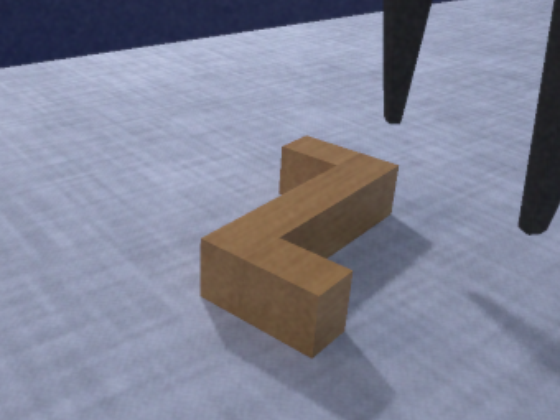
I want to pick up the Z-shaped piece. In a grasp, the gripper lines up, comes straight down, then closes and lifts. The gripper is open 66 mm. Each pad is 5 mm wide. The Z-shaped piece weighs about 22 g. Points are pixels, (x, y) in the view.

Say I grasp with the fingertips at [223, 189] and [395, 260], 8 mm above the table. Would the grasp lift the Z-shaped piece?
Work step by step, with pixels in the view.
Way in: clear.
The fingers overlap it by 11 mm from their tips.
Width at the pads: 14 mm
Once gripped, the pads press on it head-on.
Weight: about 22 g
Center of mass: [308, 224], 2 mm horizontally from the middle of where it's gripped
The pads can hold that.
Answer: Yes.
